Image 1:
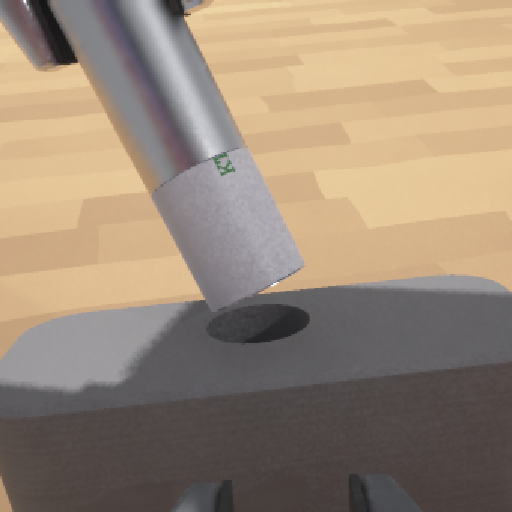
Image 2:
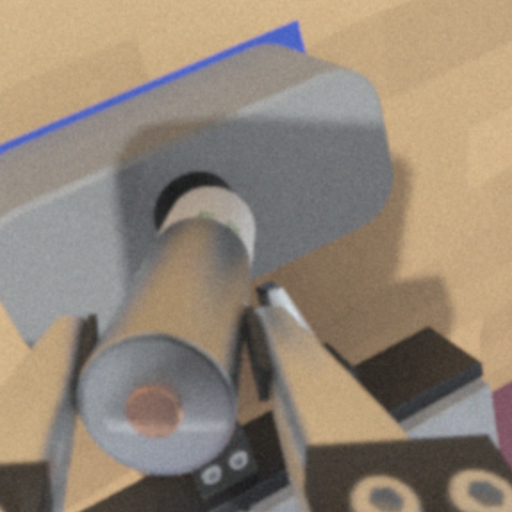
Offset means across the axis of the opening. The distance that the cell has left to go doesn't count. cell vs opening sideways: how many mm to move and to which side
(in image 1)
0.9 mm, left
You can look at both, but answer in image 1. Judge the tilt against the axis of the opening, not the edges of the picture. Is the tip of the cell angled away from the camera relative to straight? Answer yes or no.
no
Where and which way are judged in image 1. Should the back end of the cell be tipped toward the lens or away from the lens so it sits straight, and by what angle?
Toward the lens, 16°
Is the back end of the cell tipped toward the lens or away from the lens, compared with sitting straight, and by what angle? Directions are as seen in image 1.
Away from the lens, 16°
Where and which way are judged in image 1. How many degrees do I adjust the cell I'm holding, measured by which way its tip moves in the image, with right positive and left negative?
-21°
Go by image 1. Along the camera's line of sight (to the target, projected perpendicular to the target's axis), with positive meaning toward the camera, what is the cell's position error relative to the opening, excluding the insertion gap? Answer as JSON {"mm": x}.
{"mm": 1.7}
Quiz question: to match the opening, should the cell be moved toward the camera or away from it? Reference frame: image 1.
Away from it
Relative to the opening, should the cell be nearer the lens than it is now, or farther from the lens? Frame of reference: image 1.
Farther
